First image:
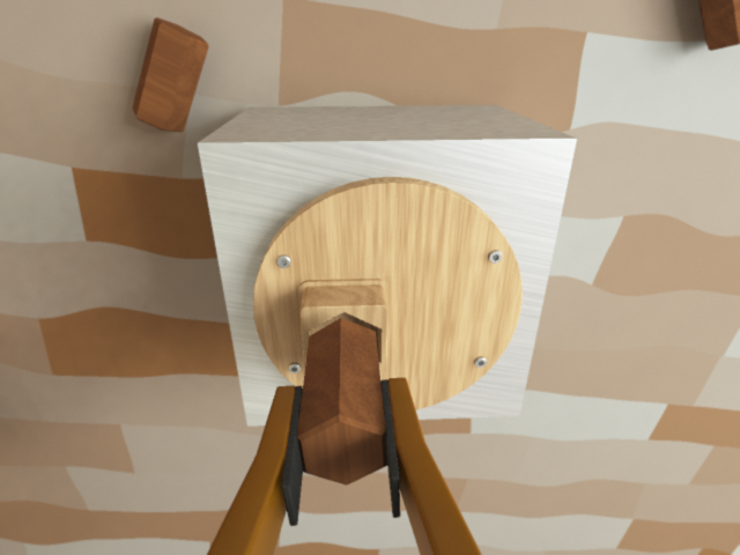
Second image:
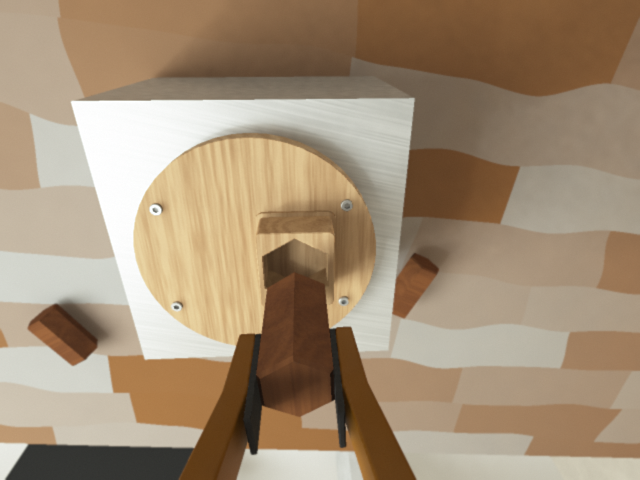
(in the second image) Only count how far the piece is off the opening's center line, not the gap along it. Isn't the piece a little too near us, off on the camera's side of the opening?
No

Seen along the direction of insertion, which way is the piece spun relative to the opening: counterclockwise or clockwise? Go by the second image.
It's spun counterclockwise.

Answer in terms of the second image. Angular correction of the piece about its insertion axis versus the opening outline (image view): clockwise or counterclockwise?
clockwise
